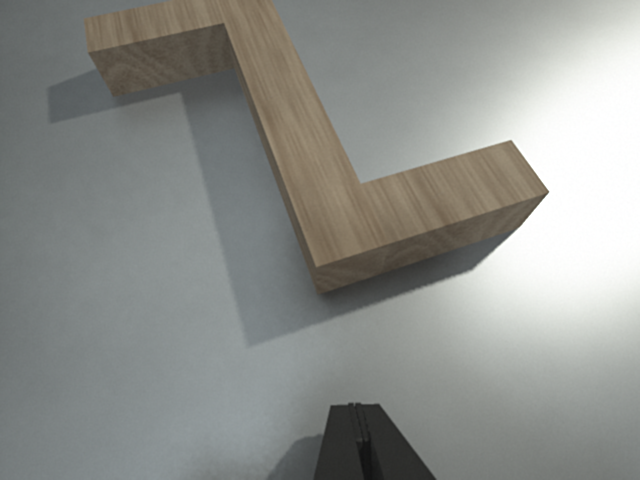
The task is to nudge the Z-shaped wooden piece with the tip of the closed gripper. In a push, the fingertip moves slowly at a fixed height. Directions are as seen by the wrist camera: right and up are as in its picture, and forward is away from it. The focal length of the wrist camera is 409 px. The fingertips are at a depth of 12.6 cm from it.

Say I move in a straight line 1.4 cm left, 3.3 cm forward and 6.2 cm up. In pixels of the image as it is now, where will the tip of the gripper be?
[311, 230]

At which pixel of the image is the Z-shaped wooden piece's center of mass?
[286, 115]

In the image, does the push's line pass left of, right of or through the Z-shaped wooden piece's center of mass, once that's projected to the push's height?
Through it

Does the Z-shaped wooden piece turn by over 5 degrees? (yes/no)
no

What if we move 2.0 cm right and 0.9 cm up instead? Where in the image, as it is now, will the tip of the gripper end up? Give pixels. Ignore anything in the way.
[421, 399]
